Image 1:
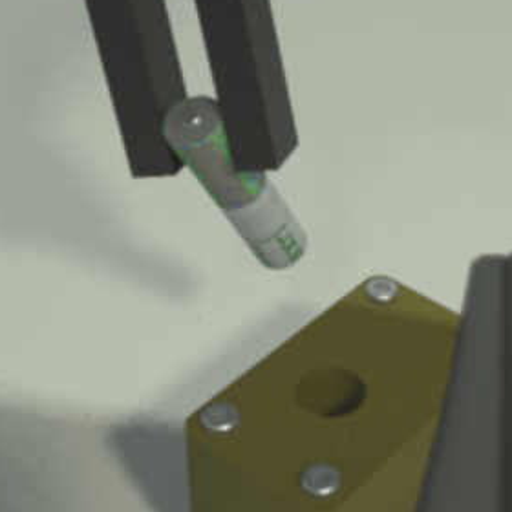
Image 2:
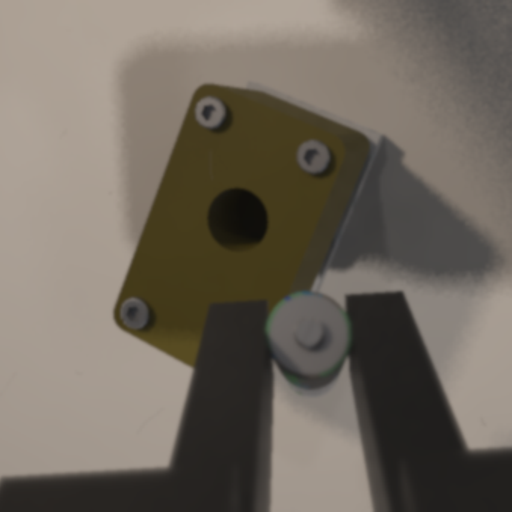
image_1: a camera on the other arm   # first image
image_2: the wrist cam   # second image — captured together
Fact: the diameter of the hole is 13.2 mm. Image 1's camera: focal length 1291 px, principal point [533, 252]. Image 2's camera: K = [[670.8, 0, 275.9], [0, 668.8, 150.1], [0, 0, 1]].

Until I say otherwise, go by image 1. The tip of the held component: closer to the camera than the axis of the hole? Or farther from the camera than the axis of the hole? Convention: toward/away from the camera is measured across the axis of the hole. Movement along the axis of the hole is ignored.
farther
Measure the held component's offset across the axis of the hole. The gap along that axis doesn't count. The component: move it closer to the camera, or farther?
Closer
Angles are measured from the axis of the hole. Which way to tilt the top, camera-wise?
Away from the camera.
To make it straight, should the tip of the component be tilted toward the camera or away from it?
The tip should be tilted 21° toward the camera.
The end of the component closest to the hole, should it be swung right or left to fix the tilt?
It should be swung left.
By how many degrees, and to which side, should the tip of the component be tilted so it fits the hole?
19° to the left
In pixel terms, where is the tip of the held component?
[282, 247]
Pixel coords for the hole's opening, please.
[330, 391]
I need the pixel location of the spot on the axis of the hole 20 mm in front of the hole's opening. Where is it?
[333, 310]
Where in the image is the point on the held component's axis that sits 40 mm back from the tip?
[202, 133]
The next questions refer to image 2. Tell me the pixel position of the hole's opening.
[237, 219]
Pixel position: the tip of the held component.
[311, 367]
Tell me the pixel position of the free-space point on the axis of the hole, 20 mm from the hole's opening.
[199, 235]
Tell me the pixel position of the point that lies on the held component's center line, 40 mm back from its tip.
[309, 338]
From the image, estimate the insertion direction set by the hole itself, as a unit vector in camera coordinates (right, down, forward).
[0.28, -0.04, 0.96]
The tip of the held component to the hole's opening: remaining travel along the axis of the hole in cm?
1.07 cm
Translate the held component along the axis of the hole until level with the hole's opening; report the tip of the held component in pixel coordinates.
[323, 348]
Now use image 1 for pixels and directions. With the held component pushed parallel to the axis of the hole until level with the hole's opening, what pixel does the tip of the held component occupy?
[282, 288]
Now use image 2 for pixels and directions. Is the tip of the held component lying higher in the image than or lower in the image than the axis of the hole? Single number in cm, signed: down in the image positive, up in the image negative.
2.47
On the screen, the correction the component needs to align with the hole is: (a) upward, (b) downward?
(a) upward
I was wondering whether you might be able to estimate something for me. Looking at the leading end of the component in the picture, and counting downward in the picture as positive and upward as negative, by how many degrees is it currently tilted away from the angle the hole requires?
+25°
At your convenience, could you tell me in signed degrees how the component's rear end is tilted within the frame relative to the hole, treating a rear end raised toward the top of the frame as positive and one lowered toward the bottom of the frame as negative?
+25°
